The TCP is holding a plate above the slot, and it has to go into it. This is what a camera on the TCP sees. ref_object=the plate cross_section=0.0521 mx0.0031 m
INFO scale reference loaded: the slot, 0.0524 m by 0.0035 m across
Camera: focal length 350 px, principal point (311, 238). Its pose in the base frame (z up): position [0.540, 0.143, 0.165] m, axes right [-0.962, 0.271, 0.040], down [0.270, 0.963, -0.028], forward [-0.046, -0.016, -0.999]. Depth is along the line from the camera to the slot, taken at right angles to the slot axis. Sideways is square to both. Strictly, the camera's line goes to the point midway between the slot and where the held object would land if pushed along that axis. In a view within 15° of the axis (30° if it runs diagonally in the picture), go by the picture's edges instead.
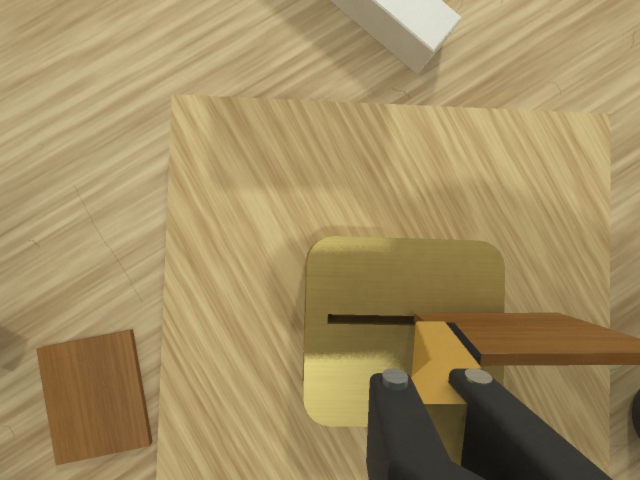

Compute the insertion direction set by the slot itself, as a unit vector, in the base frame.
[0.00, 0.00, -1.00]

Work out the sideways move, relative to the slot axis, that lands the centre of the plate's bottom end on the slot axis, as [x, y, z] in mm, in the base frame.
[29.8, -6.8, 0.0]

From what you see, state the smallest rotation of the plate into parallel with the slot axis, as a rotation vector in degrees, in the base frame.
[2, -2, 0]

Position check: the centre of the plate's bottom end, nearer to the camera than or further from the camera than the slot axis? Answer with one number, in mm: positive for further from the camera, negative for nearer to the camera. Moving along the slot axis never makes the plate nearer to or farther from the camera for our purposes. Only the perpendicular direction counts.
26.8

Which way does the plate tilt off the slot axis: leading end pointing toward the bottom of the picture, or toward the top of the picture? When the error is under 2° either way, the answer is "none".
up

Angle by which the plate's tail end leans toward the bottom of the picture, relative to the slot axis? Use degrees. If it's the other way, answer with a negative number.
3

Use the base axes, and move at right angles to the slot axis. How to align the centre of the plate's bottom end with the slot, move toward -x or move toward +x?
+x

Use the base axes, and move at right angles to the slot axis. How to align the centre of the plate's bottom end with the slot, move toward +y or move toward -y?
-y

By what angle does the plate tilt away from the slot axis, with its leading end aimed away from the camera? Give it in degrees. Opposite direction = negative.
0

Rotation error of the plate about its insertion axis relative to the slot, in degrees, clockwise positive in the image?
-2

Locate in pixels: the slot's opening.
(399, 320)

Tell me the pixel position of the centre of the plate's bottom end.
(486, 317)

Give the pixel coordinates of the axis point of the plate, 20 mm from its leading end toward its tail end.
(520, 333)

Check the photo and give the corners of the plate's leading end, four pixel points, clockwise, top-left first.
(413, 313), (558, 312), (557, 321), (413, 321)

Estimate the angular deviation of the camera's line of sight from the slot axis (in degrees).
20°

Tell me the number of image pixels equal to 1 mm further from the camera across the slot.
2.7

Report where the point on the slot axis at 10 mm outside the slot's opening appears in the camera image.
(408, 326)

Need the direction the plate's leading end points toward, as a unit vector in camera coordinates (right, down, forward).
[-0.02, -0.02, 1.00]

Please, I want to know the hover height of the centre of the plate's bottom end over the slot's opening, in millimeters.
2.8 mm

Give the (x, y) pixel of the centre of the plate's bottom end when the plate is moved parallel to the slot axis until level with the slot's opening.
(482, 315)

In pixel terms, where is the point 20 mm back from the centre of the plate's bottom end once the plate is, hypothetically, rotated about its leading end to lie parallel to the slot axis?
(522, 330)
